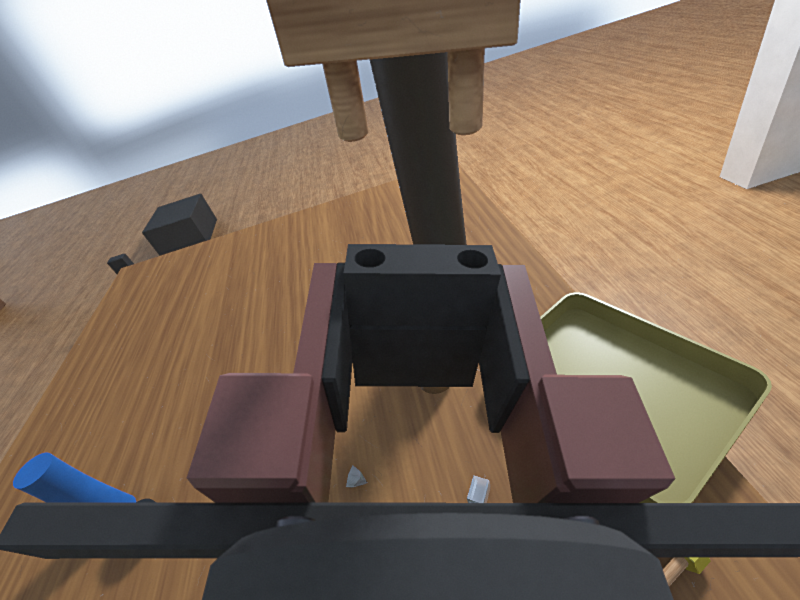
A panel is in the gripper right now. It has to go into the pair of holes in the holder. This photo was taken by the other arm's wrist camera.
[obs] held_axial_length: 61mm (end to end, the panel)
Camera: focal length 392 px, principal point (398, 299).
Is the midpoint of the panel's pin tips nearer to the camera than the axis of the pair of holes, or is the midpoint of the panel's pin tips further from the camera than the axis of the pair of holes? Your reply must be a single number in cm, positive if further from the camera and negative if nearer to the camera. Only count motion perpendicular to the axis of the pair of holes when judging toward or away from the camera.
1.0
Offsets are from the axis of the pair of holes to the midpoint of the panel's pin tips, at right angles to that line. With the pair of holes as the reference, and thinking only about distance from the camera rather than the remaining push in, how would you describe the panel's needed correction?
Closer to the camera
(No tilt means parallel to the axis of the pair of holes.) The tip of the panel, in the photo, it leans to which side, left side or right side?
right
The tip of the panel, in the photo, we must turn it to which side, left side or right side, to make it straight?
left
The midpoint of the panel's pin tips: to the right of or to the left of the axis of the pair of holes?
Left
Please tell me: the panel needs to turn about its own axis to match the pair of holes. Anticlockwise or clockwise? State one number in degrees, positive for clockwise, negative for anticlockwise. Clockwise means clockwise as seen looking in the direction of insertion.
-9
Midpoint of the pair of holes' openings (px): (421, 258)
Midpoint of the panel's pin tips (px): (408, 133)
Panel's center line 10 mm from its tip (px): (402, 72)
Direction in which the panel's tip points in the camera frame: [0.12, 0.71, 0.70]
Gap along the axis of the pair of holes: 2.1 cm
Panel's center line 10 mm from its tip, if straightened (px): (410, 71)
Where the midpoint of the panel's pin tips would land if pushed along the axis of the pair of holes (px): (405, 230)
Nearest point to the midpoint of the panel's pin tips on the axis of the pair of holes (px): (428, 156)
